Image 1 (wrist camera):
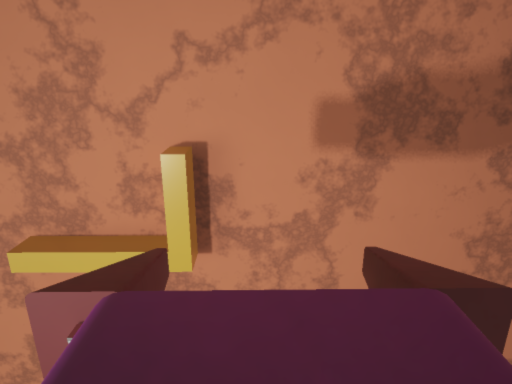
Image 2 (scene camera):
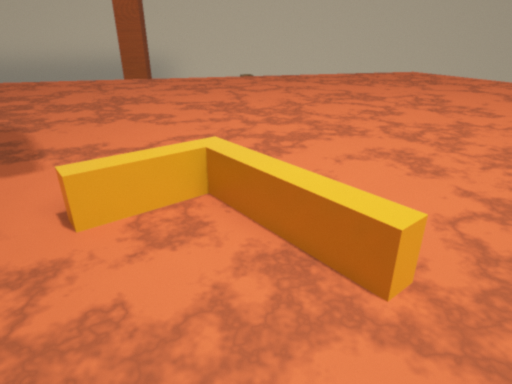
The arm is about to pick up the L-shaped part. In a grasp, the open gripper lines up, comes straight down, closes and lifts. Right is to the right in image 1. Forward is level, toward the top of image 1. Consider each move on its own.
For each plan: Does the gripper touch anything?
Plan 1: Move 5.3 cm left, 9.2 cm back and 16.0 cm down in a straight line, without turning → Yes
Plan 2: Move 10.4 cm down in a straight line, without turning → No
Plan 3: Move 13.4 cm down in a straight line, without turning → No
